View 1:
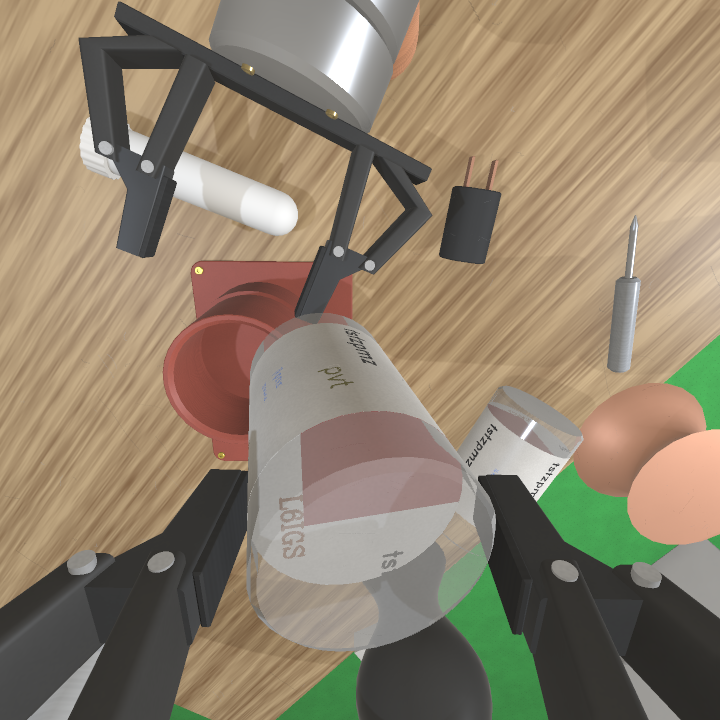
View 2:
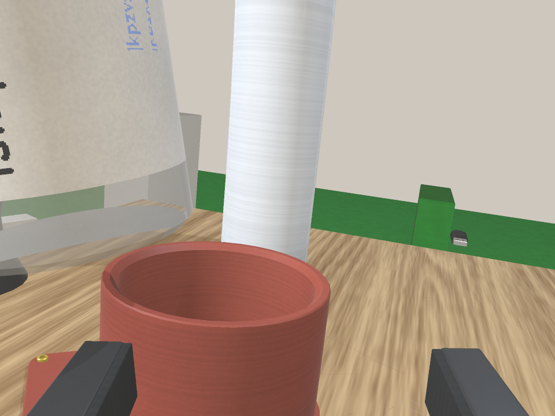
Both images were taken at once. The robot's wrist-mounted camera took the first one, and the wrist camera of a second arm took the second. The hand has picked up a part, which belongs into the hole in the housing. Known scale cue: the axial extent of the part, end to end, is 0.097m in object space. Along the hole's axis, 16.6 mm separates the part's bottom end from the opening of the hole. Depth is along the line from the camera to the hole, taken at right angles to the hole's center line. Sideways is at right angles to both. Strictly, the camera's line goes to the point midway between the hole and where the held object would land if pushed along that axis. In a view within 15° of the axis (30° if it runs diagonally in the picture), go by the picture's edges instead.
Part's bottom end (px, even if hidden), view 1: [318, 375]
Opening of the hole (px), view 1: [235, 383]
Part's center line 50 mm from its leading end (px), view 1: [340, 443]
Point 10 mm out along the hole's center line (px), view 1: [229, 392]
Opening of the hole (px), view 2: [219, 274]
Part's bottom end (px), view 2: [74, 233]
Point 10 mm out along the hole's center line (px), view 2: [221, 242]
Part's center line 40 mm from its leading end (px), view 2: [38, 59]
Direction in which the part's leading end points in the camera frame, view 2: [0.10, 0.97, 0.24]
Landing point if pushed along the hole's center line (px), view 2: [74, 298]
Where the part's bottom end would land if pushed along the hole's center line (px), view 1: [320, 361]
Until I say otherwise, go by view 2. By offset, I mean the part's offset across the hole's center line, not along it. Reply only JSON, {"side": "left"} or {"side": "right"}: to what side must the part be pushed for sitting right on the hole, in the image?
{"side": "right"}
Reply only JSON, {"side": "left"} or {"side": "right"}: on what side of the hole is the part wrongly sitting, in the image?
{"side": "left"}
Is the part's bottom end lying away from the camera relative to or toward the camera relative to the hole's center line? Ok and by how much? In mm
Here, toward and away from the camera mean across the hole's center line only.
Toward, 18.0 mm
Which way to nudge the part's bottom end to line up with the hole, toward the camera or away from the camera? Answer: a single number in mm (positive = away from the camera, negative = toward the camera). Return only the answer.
18.0
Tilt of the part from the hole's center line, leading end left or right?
Right
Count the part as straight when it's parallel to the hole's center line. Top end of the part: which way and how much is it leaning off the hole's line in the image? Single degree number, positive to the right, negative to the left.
-12°
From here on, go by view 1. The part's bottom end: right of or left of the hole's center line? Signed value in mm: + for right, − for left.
32.8
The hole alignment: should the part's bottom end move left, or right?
Left
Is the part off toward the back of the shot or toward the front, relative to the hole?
Toward the front
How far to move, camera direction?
25.7 mm away from the camera.
